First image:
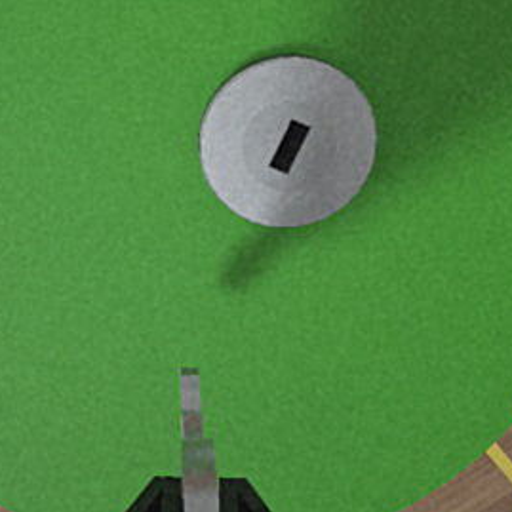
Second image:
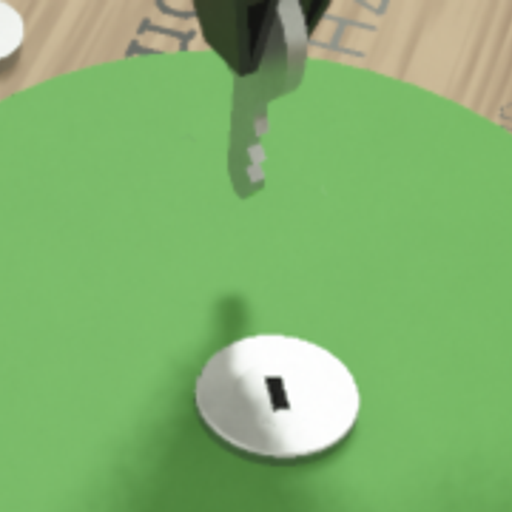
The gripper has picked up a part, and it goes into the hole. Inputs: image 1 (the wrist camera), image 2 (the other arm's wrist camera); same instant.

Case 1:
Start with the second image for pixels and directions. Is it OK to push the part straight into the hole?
Not yet. Swing the part's back end 2° to the right, pivoting on its leading end. Roll it 23° clockwise, as seen from its back end. Move the part 9 mm to the right and 31 mm toward the viewer. Then guide it straight in.
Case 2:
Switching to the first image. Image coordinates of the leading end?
[188, 373]
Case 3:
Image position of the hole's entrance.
[289, 146]
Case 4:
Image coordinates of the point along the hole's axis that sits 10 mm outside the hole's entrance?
[298, 173]
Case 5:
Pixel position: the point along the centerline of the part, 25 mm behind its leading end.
[196, 500]
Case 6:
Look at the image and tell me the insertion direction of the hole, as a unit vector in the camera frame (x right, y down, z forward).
[-0.01, -0.24, 0.97]
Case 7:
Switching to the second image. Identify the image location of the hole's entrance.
[277, 393]
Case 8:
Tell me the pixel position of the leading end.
[244, 193]
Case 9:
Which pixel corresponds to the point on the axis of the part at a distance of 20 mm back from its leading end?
[253, 82]
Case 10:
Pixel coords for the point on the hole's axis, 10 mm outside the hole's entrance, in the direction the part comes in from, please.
[286, 343]
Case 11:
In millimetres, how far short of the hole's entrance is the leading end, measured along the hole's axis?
9 mm
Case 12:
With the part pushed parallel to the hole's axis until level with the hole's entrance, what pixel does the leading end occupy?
[237, 242]
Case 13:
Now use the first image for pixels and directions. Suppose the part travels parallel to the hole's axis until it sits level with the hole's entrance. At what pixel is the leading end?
[188, 337]
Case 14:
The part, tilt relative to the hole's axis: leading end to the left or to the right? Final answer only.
Left
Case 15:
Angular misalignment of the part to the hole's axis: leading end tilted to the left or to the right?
Left
